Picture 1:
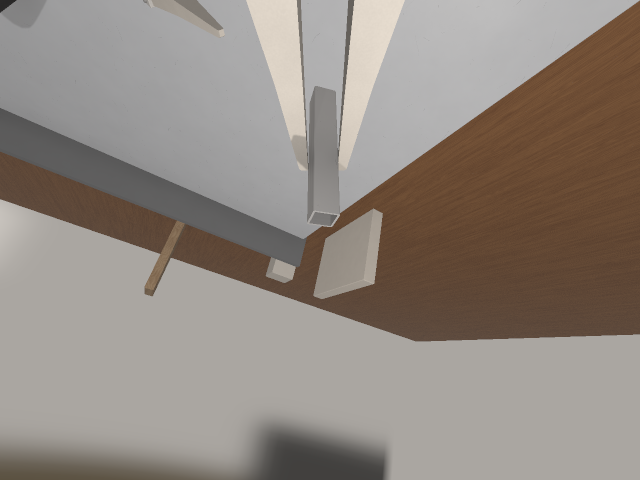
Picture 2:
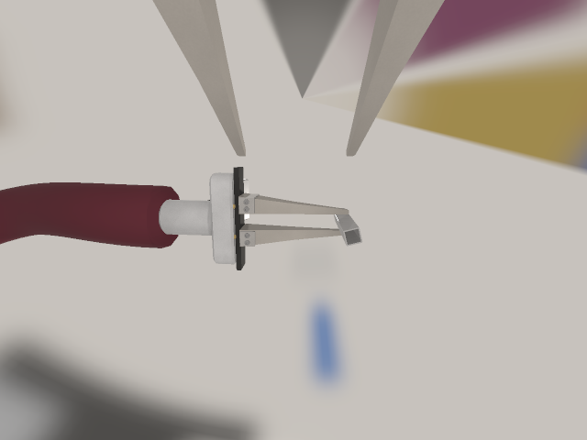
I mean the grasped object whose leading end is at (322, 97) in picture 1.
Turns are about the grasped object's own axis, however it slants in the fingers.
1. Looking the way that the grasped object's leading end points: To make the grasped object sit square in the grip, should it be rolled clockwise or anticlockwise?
anticlockwise
